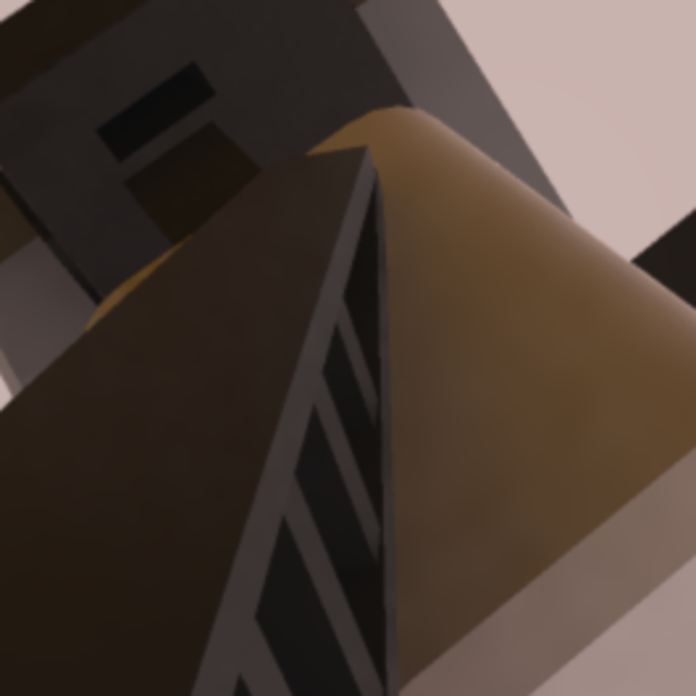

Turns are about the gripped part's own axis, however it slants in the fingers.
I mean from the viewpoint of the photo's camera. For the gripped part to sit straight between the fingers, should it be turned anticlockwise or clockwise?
Clockwise
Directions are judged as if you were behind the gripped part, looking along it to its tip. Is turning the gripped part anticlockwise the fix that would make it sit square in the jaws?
No
